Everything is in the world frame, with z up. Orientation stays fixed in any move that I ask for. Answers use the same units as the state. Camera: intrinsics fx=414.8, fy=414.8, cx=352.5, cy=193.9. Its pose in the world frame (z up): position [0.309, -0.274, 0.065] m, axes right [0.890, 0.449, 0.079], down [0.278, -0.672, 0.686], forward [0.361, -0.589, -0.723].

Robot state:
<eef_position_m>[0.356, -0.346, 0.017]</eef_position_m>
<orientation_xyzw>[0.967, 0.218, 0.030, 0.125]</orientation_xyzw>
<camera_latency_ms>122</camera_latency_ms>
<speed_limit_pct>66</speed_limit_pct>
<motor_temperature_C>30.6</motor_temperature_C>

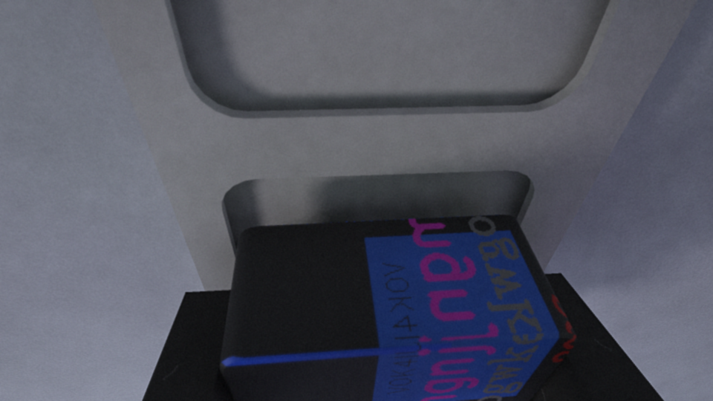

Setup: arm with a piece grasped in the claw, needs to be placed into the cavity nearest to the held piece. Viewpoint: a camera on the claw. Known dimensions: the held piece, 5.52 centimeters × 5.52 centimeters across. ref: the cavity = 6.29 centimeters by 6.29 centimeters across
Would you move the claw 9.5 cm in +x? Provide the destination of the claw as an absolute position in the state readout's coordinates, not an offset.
[0.451, -0.346, 0.017]
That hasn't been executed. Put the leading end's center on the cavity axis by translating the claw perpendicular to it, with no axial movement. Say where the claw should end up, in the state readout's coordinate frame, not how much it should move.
[0.355, -0.343, 0.017]
